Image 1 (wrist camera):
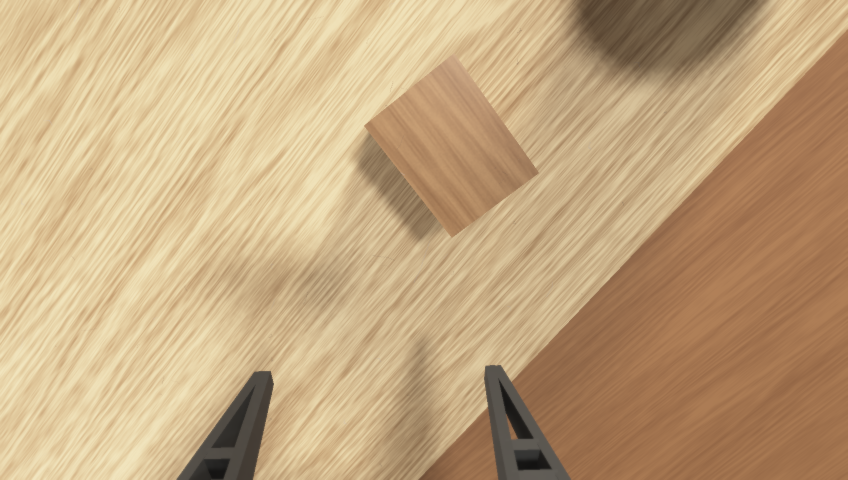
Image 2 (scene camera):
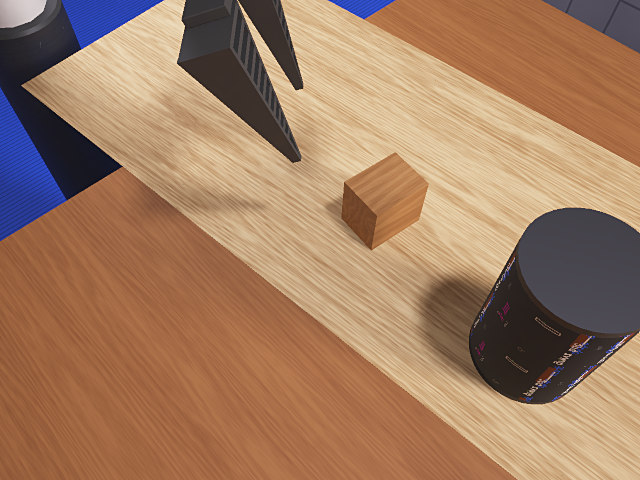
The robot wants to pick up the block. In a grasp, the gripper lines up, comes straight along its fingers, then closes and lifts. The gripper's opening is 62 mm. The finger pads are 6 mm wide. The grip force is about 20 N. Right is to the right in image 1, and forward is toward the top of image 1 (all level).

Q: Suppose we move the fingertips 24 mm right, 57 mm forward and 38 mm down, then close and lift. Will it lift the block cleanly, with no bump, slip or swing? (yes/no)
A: yes

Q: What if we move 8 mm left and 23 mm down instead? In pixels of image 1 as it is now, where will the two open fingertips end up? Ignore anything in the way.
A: [266, 342] and [452, 338]

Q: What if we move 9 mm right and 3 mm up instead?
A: [302, 382] and [518, 377]
